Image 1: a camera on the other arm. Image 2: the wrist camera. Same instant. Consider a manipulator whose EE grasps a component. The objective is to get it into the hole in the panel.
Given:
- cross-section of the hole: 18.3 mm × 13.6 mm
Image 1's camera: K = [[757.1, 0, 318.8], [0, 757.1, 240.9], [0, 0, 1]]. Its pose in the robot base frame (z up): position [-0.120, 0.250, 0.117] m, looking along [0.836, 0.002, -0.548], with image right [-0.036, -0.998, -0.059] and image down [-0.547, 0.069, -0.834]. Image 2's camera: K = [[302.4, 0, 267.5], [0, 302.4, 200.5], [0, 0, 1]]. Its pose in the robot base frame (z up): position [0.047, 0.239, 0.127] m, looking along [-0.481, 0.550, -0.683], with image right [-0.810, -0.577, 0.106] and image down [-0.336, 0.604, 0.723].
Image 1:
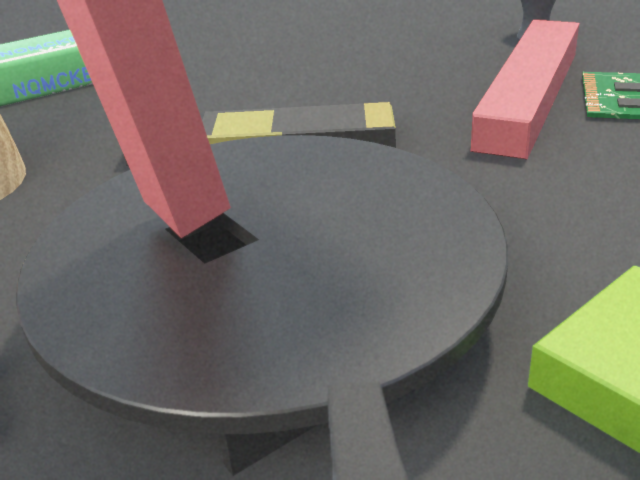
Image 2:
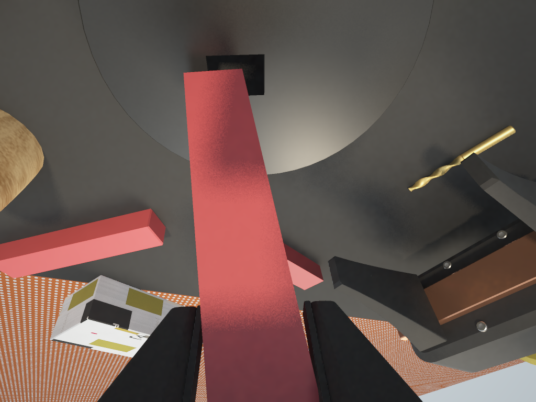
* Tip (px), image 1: [187, 206]
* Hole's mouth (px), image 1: [211, 234]
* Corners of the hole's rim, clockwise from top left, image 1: [164, 228], [216, 207], [259, 239], [204, 263]
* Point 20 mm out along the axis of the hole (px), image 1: [197, 152]
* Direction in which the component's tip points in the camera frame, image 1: [0.16, 0.71, 0.69]
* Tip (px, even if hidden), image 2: [215, 87]
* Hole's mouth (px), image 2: [236, 76]
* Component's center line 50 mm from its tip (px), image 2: [236, 225]
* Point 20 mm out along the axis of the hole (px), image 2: [239, 107]
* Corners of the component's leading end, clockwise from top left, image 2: [186, 73], [239, 69], [240, 100], [192, 104]
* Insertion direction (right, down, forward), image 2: [-0.11, -0.72, 0.68]
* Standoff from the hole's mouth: 4.5 mm
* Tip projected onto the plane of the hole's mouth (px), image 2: [215, 81]
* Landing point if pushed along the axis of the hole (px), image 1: [190, 223]

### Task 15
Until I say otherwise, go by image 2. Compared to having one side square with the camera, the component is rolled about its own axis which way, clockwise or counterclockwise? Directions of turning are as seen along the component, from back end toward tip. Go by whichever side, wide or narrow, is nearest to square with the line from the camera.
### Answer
Clockwise

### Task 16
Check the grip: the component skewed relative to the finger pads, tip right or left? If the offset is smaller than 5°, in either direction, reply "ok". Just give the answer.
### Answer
Left

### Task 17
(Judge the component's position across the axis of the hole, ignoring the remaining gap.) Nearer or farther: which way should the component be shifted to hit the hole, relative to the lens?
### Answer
Nearer

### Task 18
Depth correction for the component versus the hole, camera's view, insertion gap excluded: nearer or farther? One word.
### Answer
nearer

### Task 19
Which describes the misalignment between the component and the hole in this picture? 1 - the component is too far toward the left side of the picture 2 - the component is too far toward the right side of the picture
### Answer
1

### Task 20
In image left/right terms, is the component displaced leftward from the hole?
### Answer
Yes

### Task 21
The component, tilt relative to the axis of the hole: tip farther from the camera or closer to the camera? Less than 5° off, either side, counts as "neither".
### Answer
Closer

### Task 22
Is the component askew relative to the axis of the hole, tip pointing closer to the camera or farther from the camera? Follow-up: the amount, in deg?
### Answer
Closer, 11°

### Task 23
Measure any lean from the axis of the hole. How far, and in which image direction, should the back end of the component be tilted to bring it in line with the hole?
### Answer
6° to the left

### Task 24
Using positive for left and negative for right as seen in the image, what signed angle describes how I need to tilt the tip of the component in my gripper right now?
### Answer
-6°

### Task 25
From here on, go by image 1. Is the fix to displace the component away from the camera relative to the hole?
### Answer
No

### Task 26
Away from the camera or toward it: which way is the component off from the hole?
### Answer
away

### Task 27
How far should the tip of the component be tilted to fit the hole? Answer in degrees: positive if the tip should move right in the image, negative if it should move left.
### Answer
-8°

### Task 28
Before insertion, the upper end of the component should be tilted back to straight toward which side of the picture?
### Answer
Right

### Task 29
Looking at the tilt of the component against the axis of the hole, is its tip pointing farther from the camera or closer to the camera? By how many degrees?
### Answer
Farther, 9°
